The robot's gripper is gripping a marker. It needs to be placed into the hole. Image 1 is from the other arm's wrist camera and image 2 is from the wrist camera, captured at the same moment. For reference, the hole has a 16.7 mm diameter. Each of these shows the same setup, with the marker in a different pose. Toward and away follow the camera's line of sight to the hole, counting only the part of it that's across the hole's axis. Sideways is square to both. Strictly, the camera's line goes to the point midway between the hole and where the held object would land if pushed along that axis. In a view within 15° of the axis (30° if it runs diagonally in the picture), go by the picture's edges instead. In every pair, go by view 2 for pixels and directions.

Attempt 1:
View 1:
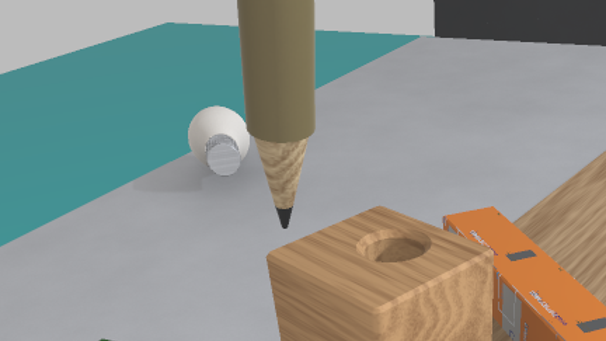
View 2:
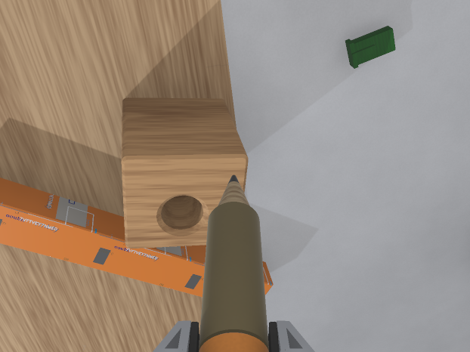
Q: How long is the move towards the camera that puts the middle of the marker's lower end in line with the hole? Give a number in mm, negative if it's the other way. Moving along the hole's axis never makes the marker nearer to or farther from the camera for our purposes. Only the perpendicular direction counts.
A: -18
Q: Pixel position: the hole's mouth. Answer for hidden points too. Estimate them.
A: (182, 215)
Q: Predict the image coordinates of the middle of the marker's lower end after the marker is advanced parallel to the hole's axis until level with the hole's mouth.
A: (229, 165)
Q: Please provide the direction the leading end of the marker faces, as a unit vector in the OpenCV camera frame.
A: [0.00, -0.56, 0.83]

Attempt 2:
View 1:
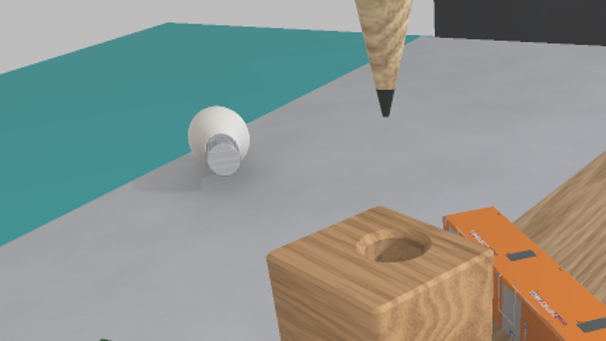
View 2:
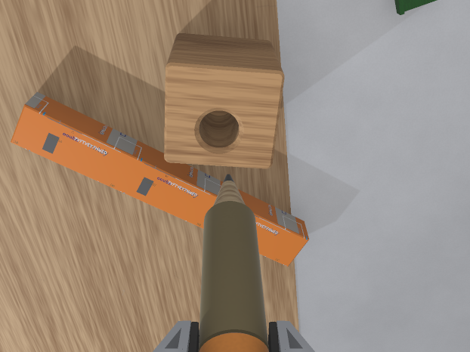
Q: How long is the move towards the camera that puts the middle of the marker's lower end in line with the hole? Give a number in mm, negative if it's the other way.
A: 4
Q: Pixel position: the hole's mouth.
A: (219, 131)
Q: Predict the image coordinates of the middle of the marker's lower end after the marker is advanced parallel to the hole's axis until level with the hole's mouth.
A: (227, 139)
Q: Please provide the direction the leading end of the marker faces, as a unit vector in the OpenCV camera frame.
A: [-0.03, -0.57, 0.82]

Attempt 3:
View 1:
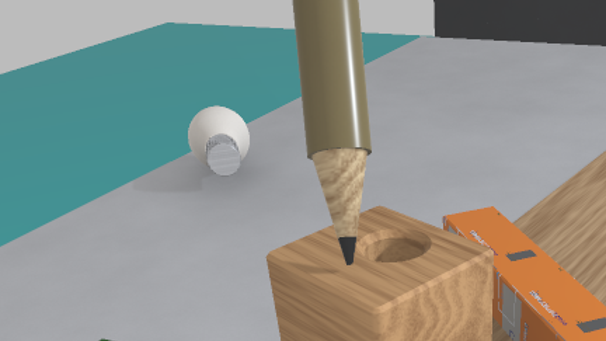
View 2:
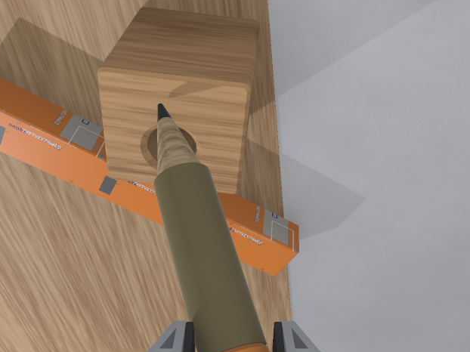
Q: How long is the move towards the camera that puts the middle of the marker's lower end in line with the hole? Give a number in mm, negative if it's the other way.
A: -16
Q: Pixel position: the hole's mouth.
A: (170, 150)
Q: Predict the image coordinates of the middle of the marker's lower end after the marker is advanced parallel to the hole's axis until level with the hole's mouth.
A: (161, 101)
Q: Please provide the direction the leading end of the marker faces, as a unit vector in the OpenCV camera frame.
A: [-0.29, -0.84, 0.45]
